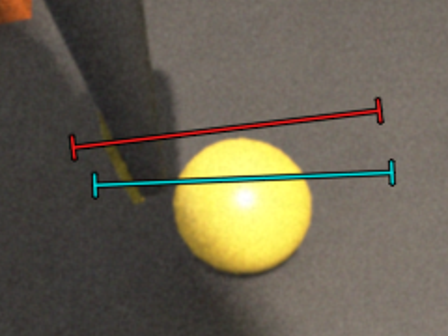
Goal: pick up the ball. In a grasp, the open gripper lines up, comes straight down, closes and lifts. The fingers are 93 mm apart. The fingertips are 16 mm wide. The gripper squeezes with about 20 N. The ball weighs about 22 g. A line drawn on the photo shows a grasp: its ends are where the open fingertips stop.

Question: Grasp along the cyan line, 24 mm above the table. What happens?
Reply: It's held firmly, and lifts cleanly.
